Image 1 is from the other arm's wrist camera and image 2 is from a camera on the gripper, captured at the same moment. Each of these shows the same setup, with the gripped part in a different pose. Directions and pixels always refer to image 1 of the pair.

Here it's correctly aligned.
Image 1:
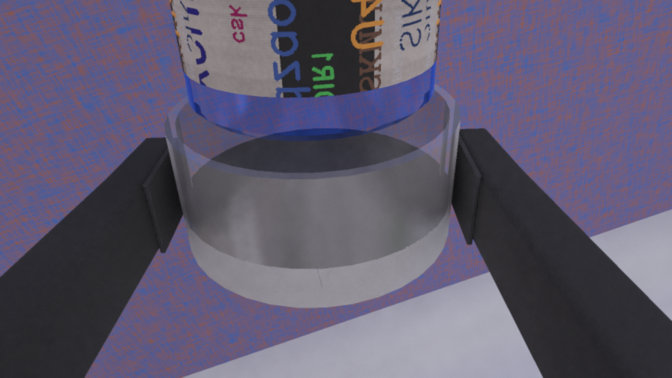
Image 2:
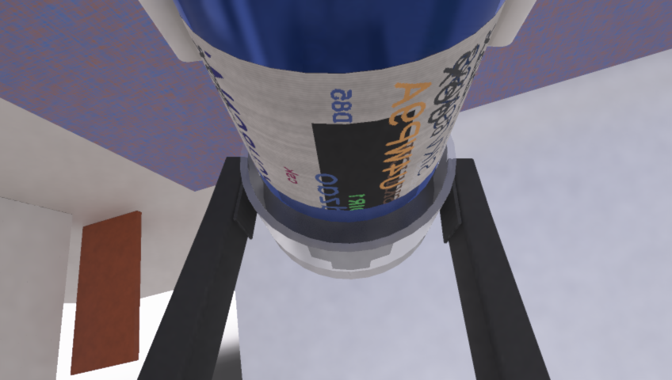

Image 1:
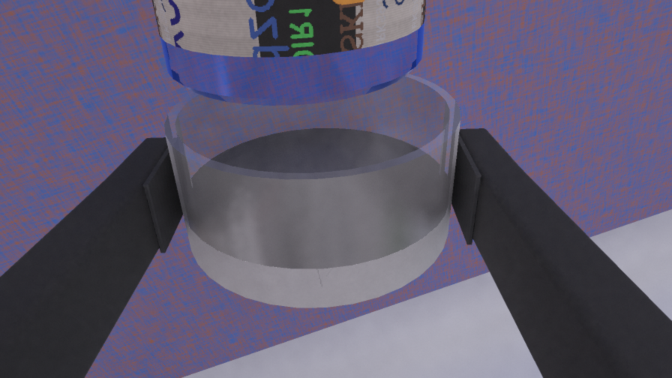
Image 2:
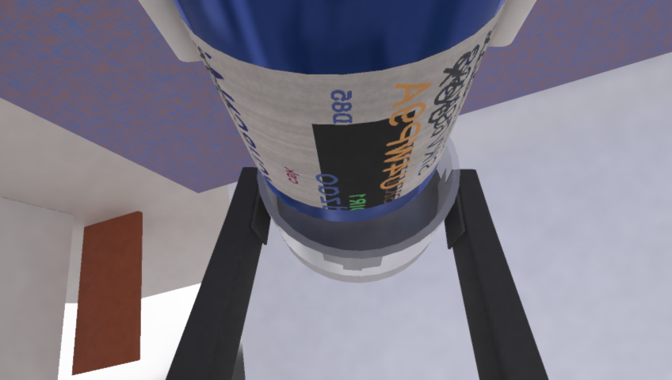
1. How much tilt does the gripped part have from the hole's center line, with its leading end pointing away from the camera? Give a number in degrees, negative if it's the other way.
0
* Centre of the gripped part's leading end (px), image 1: (296, 62)
